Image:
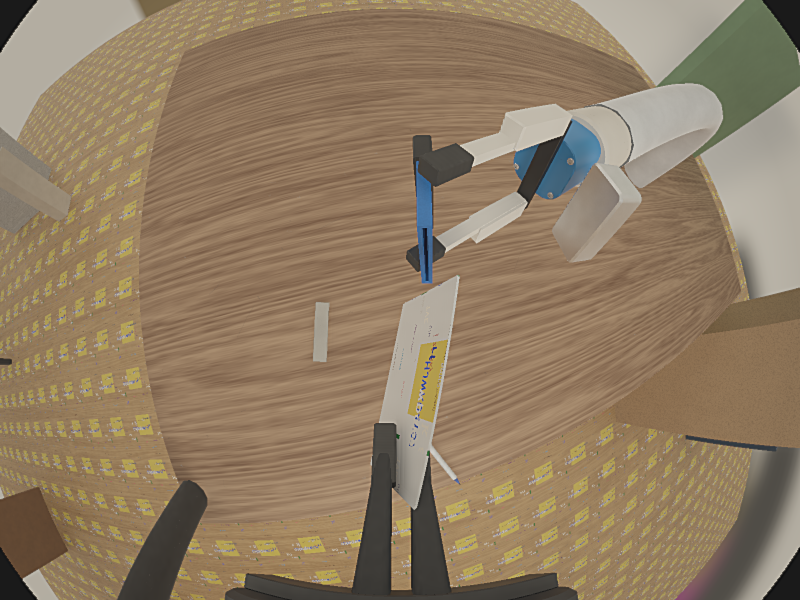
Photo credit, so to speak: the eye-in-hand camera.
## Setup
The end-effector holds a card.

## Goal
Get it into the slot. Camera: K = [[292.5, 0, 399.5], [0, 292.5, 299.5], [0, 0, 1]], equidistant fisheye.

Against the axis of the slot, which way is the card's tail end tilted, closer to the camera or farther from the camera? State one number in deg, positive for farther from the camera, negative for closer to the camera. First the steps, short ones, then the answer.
If it were straight, the card would be seen about 70° from end-on
It's seen about 70° from end-on
Its tail end leans 70 - 70 = 0°
Answer: 0

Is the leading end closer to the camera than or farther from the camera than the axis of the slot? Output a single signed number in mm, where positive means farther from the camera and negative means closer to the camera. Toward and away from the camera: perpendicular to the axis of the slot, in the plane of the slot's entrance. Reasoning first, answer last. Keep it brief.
Leading end at (426, 292), slot at (426, 260)
Gap along the axis ≈ 16.0 mm
Pushed straight in, it lands at (426, 260)
Its miss has a component of 0.0 px closer to the camera
Scale that way ≈ 0.95 px/mm
Offset = 0.0 / 0.95 = 0.0 mm
Answer: 0.0

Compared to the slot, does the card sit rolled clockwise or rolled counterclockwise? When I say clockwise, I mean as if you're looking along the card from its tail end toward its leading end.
clockwise

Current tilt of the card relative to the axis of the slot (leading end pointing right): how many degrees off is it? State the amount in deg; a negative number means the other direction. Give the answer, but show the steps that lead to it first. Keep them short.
Leading end at (426, 292)
50 mm back along its center line: (405, 403)
If it were straight, that would be at (426, 405)
The difference has a component of 20.7 px left
At about 2.41 px/mm, that's 20.7 / 2.41 = 8.6 mm
Its tail end leans asin(8.6 / 50) = 10° that way, so its leading end points right
Answer: +10

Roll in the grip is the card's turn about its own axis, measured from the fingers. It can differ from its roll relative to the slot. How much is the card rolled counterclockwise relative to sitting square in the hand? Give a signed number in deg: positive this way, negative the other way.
-22
